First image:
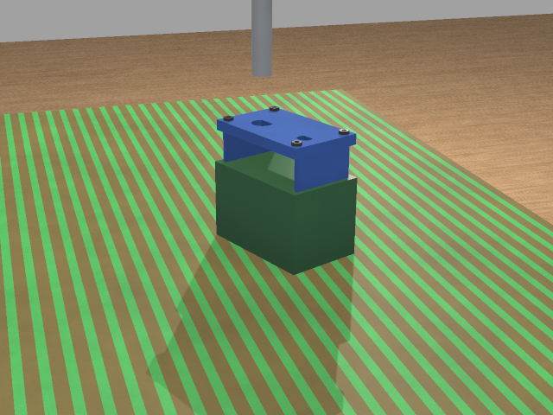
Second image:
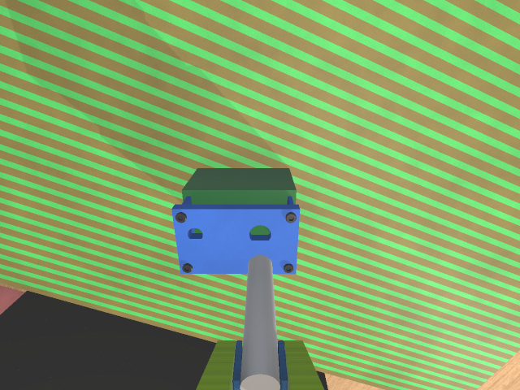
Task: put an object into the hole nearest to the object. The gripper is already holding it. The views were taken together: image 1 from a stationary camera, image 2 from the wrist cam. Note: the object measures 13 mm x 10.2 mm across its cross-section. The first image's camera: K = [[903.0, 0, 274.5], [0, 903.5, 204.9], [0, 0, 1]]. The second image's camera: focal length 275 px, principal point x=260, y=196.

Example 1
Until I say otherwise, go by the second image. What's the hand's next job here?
It's lined up and straight, so push it straight in.
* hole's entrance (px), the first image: x=262, y=122
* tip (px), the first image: x=262, y=74
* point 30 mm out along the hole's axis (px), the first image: x=262, y=77
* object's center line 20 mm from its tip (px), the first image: x=262, y=43
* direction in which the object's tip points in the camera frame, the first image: [0.00, 0.93, 0.36]
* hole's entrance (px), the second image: x=260, y=234
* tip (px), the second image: x=260, y=265
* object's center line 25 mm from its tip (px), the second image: x=260, y=299
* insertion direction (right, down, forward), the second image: [0.00, -0.39, 0.92]
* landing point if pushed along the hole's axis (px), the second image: x=260, y=234
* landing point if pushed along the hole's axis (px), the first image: x=262, y=122
